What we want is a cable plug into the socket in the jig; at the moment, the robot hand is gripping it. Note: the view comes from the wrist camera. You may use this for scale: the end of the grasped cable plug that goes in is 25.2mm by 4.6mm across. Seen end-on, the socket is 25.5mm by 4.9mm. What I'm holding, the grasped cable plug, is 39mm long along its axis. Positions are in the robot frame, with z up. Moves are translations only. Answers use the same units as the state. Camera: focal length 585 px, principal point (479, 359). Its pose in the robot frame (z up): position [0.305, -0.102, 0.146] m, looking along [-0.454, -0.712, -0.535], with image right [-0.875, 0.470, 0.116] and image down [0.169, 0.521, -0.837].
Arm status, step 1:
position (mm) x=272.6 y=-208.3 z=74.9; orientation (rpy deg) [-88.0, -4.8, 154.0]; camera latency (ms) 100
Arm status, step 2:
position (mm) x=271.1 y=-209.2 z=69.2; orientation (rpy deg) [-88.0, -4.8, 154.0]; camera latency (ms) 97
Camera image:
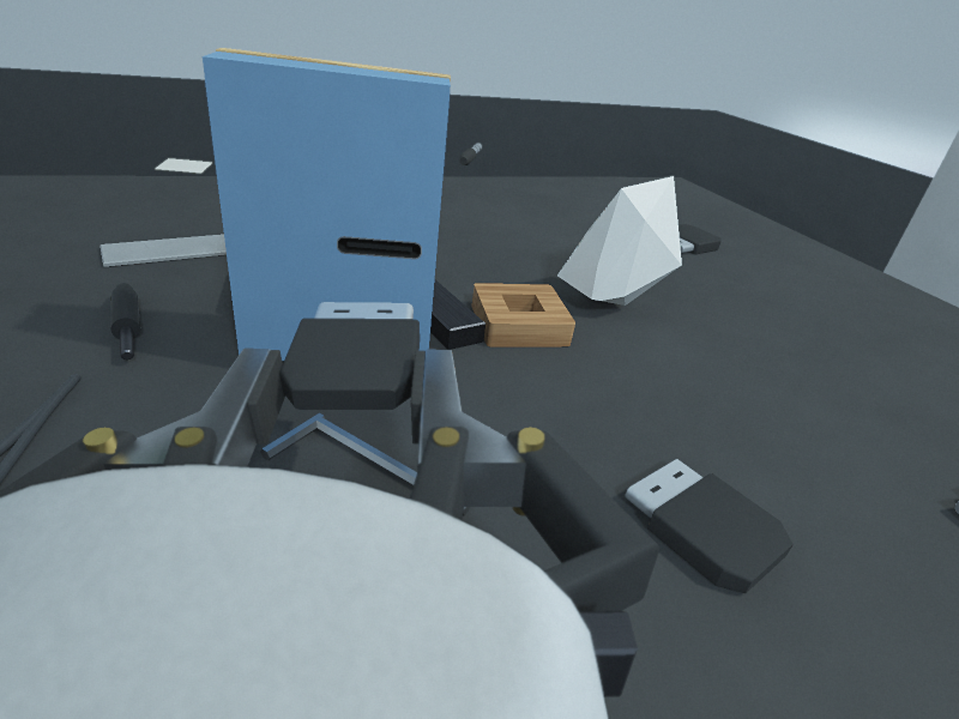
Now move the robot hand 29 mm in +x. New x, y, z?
x=300.1 y=-209.2 z=69.2
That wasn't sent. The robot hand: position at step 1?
x=272.6 y=-208.3 z=74.9
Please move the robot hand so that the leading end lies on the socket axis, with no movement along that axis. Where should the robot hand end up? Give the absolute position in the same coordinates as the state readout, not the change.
x=270.0 y=-208.7 z=73.5
